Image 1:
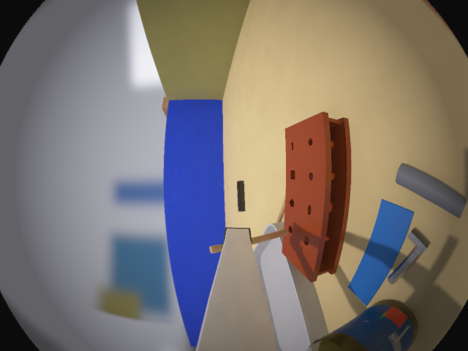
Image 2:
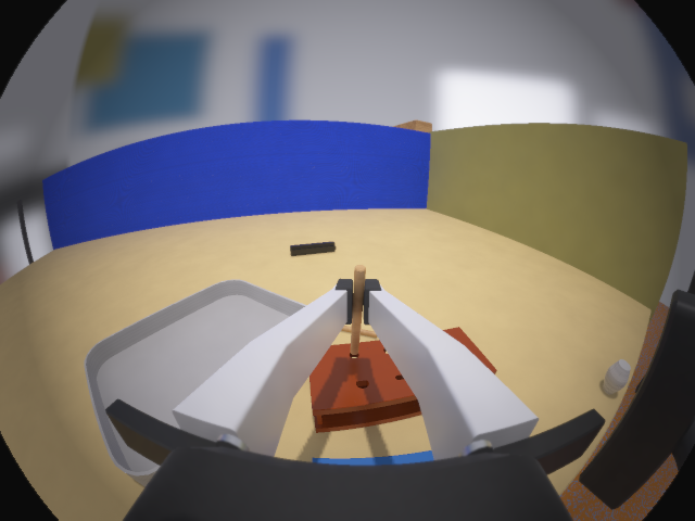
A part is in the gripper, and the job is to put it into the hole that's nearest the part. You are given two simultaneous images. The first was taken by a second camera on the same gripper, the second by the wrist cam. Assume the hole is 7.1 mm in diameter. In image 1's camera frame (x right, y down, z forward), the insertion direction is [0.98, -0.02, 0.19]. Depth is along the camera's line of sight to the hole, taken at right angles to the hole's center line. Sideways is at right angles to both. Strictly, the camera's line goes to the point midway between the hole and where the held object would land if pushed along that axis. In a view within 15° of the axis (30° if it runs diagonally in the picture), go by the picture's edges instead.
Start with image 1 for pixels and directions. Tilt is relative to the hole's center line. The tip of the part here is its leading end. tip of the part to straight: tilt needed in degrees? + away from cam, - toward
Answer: -10°

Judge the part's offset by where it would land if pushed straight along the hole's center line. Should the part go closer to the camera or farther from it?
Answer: Farther

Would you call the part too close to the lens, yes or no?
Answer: Yes

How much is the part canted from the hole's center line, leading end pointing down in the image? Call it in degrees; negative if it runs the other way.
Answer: -6

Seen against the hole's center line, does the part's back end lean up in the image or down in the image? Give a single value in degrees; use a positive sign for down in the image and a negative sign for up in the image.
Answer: 6
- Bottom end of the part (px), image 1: [286, 231]
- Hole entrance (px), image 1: [290, 229]
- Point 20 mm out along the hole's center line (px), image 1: [271, 232]
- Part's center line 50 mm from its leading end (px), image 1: [238, 244]
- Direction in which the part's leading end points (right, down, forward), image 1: [0.92, -0.06, 0.39]
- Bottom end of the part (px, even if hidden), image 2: [354, 352]
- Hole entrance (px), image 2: [354, 354]
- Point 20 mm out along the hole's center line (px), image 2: [355, 333]
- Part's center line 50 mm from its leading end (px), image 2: [358, 301]
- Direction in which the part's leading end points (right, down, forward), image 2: [-0.03, 0.83, 0.56]
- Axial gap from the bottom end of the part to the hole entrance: 5.1 mm
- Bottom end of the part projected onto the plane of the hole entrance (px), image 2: [354, 357]
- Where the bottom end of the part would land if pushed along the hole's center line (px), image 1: [291, 230]
